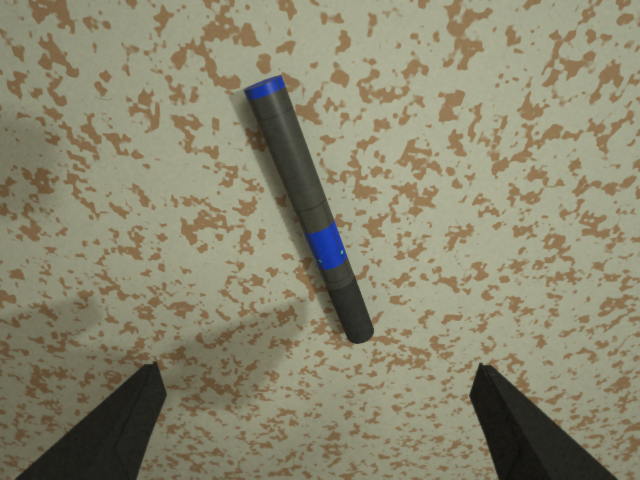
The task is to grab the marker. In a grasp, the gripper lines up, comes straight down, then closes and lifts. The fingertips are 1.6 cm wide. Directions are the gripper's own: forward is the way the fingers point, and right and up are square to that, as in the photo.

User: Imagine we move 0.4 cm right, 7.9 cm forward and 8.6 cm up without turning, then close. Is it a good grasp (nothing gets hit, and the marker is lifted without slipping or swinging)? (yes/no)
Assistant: no
